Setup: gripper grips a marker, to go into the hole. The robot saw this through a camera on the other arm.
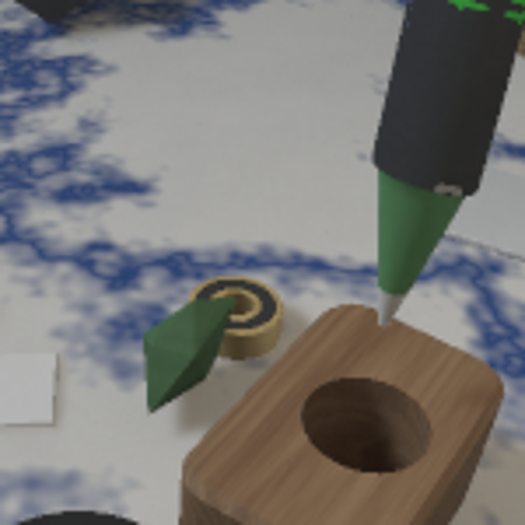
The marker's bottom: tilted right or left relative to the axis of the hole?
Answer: Left

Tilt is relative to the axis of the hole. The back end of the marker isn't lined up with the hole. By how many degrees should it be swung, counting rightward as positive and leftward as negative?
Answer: -3°

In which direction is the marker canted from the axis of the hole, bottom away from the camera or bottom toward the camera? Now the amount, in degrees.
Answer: Toward, 13 degrees

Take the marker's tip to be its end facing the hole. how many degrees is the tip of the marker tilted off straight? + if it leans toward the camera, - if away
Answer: +13°

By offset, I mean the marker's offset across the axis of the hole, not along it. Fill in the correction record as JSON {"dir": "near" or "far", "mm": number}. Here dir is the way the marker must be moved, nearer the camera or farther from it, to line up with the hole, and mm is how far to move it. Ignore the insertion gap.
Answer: {"dir": "near", "mm": 8.4}

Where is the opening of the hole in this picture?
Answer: [367, 423]

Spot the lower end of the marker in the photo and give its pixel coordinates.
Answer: [382, 324]

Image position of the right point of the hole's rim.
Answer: [431, 439]

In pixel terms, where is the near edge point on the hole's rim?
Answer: [355, 470]

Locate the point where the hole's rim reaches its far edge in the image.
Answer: [377, 380]

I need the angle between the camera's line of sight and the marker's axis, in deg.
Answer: 65 degrees

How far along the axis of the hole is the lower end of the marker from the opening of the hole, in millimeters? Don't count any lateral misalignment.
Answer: 16.4 mm

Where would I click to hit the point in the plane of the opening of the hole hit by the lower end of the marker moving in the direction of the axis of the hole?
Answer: [367, 391]
